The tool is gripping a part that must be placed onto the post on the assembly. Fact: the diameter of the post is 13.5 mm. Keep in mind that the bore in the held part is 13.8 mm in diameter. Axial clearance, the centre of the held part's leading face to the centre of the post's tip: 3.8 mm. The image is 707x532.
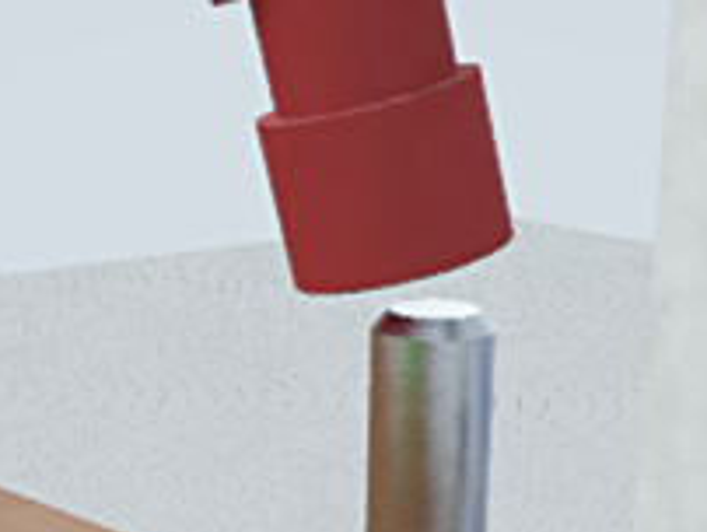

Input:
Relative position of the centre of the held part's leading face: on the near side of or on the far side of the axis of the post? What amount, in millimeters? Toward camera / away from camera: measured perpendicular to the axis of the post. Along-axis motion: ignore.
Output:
Far side, 6 mm
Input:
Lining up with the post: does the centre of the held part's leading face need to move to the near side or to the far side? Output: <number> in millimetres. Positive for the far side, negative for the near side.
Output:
-6
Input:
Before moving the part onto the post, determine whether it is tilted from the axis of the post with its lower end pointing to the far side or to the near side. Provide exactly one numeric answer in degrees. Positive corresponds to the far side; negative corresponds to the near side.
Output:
1
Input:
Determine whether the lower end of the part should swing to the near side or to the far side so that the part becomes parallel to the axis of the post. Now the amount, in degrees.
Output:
Near side, 1 degree
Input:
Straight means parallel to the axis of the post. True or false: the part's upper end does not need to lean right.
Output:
false
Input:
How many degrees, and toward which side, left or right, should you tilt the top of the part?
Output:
14 degrees, right
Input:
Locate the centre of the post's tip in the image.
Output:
[434, 308]
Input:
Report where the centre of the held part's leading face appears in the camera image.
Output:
[404, 261]
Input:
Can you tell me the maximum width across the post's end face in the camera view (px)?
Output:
89 px
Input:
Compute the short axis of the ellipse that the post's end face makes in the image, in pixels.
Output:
17 px
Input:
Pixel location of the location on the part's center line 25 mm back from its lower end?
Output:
[351, 22]
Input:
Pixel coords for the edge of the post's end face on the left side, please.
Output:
[389, 307]
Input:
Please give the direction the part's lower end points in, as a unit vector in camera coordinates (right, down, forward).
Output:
[0.23, 0.88, 0.40]
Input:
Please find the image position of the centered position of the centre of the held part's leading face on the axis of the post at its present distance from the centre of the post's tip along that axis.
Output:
[435, 272]
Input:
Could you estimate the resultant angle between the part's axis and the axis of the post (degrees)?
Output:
14 degrees
